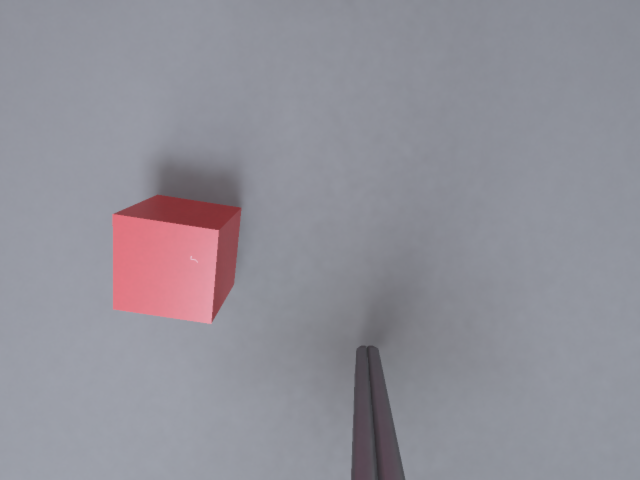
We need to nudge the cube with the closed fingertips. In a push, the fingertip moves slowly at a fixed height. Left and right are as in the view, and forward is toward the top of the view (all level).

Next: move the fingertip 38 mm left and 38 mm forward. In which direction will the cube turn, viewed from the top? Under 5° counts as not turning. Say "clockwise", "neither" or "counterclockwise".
counterclockwise

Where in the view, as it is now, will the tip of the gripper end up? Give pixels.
(222, 224)

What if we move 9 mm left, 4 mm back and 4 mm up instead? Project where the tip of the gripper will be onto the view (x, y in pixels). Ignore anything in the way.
(334, 374)

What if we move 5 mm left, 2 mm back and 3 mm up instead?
(348, 366)

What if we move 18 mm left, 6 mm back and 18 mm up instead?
(298, 419)
